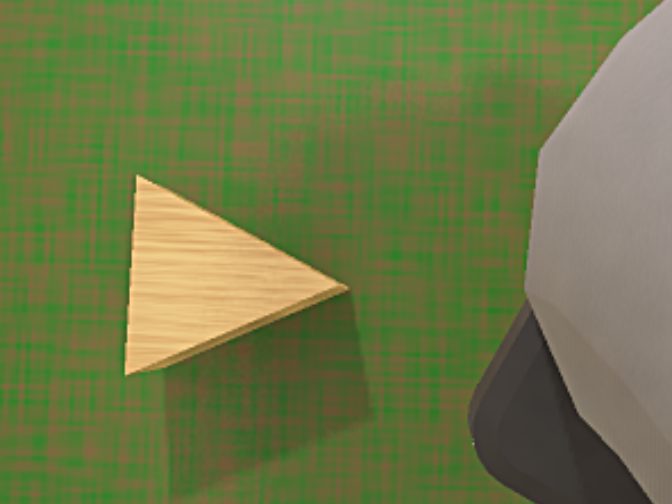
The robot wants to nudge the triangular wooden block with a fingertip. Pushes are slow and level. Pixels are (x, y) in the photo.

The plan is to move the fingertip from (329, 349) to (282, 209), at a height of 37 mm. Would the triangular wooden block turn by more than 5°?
Yes.
